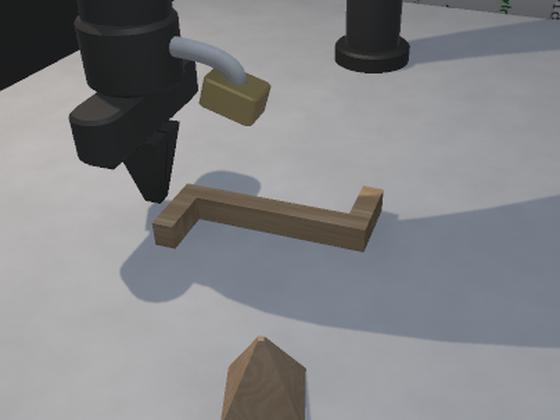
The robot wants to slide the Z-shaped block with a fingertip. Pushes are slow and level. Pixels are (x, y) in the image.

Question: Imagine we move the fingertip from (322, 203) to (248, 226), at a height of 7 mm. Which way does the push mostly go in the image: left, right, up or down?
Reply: left

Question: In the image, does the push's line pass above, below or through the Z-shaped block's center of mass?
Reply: Through it

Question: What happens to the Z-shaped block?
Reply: It slides along with almost no turn.
